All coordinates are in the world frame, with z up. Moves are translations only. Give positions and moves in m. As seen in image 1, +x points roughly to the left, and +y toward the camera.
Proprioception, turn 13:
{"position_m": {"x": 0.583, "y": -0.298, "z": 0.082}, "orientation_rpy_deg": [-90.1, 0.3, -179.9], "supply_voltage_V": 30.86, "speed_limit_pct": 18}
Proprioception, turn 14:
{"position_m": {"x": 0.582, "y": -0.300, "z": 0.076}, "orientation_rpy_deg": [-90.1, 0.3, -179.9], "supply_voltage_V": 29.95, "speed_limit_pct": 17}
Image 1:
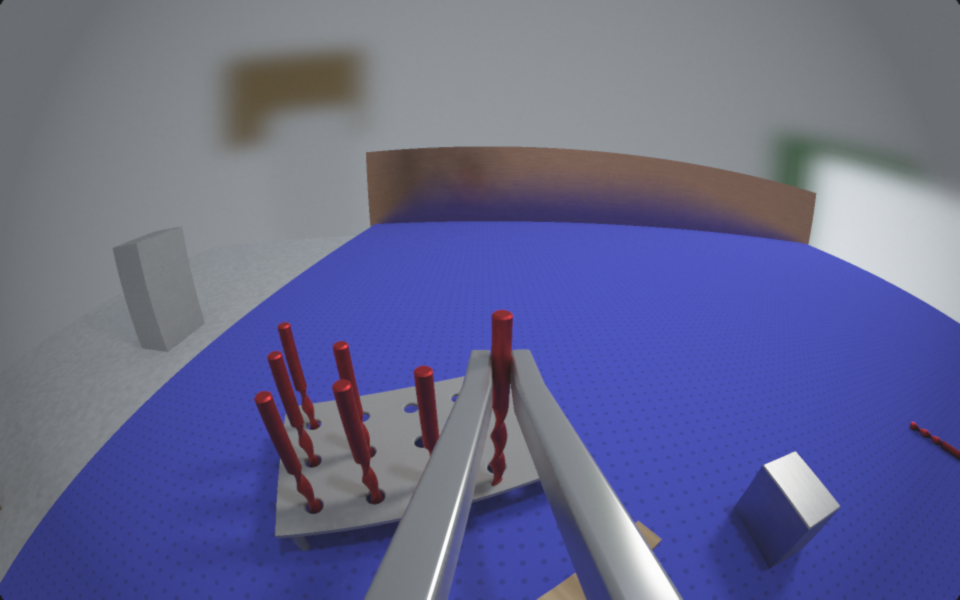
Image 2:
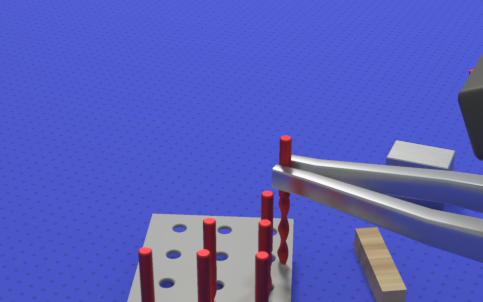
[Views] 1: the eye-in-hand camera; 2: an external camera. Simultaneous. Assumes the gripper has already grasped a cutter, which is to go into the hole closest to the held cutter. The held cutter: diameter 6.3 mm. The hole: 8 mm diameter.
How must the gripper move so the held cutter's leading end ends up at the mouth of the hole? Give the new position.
{"x": 0.582, "y": -0.309, "z": 0.076}
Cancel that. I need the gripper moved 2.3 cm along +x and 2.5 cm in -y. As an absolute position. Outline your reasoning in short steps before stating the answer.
Now at {"x": 0.582, "y": -0.300, "z": 0.076}
Move by {"x": 0.023, "y": -0.025, "z": 0.000}
x: 0.582 + 0.023 = 0.605
y: -0.300 - 0.025 = -0.325
z: 0.076 + 0.000 = 0.076
So: {"x": 0.605, "y": -0.325, "z": 0.076}
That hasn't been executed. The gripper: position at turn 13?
{"x": 0.583, "y": -0.298, "z": 0.082}
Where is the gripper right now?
{"x": 0.582, "y": -0.300, "z": 0.076}
